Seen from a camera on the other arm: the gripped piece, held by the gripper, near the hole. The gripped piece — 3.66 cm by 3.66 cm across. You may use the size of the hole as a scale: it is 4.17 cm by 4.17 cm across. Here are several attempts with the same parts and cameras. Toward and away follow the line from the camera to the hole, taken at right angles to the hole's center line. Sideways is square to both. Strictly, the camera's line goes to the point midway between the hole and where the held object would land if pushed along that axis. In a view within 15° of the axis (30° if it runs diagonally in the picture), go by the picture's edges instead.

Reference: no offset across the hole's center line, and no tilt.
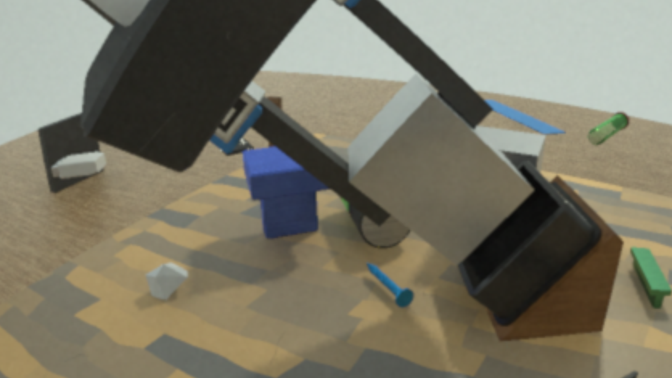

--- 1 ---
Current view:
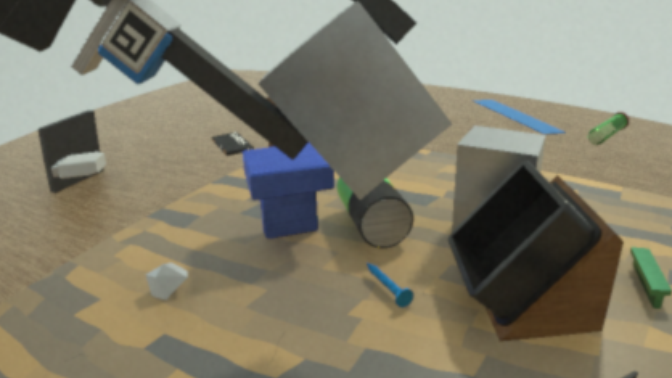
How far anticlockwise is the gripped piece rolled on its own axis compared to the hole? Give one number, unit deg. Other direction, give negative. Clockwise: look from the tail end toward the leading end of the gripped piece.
6.8
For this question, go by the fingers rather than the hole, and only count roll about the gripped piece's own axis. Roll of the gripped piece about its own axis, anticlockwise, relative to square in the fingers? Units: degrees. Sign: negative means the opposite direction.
6.9
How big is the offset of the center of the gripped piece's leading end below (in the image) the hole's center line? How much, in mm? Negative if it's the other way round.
4
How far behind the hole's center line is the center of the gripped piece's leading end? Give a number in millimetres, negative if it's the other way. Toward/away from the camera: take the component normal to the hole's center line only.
2
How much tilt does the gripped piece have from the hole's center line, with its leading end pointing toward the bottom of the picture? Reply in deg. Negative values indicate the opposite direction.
9.9

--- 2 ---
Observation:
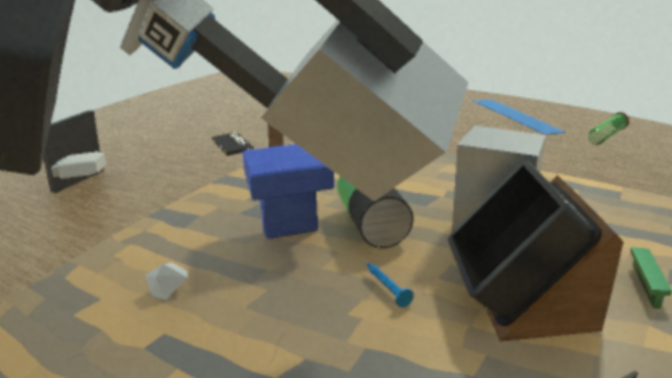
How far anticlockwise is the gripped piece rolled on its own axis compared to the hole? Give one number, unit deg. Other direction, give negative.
-32.8
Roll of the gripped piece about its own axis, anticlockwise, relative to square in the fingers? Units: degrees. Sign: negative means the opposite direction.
0.0
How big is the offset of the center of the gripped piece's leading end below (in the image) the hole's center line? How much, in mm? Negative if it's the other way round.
-3
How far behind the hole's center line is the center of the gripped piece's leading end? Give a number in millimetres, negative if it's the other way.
0
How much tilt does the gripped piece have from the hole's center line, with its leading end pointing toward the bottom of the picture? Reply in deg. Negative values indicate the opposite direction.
-1.7

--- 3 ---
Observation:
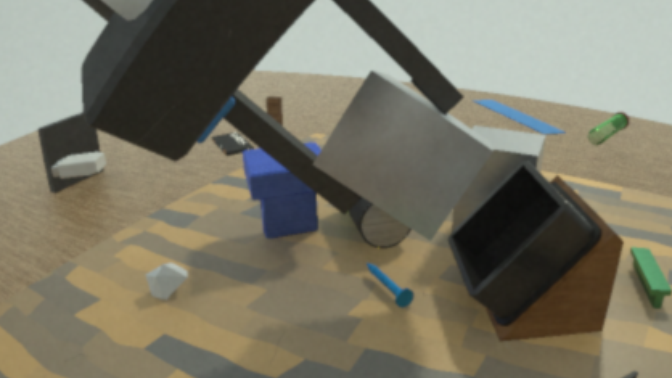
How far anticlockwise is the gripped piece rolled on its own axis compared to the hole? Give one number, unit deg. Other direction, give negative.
1.4
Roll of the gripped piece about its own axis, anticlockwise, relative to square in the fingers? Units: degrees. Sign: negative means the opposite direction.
-2.5
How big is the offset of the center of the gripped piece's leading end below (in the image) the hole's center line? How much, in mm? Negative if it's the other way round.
0
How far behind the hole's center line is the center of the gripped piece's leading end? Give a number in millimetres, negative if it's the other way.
3
